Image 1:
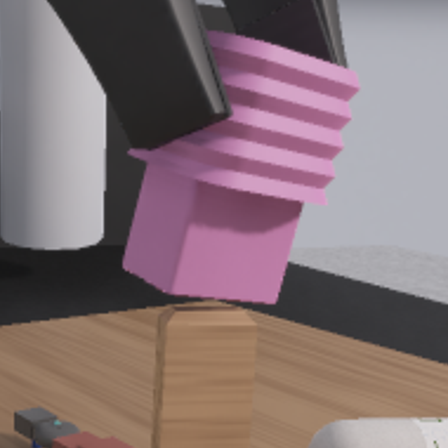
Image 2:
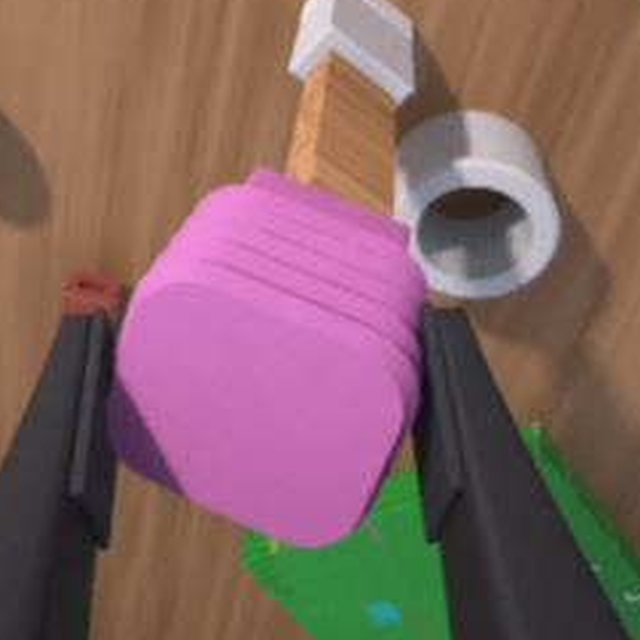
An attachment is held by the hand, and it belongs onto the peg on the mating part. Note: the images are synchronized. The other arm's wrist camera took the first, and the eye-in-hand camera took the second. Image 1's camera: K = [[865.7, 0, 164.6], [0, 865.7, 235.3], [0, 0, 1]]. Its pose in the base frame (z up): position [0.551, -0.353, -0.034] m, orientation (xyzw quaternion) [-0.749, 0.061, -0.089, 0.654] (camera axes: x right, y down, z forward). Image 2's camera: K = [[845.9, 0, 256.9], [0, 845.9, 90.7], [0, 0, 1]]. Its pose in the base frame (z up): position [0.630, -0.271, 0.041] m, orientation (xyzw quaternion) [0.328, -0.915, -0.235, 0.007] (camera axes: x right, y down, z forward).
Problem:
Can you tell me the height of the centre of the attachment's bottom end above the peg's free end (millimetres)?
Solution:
3.0
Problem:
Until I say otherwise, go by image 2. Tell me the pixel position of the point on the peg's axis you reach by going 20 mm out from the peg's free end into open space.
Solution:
[329, 292]
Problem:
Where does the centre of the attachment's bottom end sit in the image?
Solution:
[316, 239]
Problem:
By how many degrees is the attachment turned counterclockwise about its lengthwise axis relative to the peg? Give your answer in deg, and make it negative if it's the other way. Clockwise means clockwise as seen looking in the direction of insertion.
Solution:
22
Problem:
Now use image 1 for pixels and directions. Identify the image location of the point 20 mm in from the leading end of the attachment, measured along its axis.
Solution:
[228, 175]
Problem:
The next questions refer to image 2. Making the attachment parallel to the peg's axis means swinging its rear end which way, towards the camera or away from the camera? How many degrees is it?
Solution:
9° away
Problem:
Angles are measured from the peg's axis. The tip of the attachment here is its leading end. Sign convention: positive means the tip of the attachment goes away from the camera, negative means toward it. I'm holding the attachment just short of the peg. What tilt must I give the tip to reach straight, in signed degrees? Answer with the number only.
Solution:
-9
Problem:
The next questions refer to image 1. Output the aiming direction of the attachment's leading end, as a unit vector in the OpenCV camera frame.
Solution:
[-0.24, 0.96, 0.16]
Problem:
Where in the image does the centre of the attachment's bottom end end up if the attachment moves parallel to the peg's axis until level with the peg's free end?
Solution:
[198, 302]
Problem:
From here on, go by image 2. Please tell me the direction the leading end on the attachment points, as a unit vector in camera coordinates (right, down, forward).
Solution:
[0.24, -0.27, 0.93]
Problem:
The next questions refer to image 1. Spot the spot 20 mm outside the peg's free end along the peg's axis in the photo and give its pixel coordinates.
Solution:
[214, 191]
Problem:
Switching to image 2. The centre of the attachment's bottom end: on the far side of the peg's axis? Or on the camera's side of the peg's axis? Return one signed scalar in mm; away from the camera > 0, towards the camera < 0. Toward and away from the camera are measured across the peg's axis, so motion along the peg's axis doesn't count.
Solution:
4.5
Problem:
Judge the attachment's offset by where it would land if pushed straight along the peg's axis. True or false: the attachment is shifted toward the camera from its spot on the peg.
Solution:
False
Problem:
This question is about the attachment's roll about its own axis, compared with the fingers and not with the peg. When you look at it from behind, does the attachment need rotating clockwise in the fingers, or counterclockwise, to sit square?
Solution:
counterclockwise
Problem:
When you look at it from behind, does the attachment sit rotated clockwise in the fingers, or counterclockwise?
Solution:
clockwise
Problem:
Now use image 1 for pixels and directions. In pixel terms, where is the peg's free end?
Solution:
[207, 309]
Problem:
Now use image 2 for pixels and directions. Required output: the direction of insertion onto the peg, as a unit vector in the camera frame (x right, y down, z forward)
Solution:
[0.14, -0.43, 0.89]
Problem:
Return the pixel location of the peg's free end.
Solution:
[338, 205]
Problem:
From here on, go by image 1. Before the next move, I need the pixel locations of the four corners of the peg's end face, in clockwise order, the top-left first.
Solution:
[171, 306], [238, 307], [244, 311], [175, 311]
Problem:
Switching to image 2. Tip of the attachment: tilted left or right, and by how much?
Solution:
Right by 6°
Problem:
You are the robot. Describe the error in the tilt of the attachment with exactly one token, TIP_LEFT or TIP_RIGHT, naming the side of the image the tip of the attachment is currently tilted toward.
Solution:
TIP_RIGHT
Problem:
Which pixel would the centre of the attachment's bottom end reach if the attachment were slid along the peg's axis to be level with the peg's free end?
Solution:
[318, 228]
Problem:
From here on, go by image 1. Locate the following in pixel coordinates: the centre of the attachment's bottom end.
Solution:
[199, 285]
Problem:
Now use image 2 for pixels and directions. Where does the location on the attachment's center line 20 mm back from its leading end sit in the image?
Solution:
[289, 309]
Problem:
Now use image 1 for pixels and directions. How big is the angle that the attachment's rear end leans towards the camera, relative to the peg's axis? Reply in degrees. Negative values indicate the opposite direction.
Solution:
1
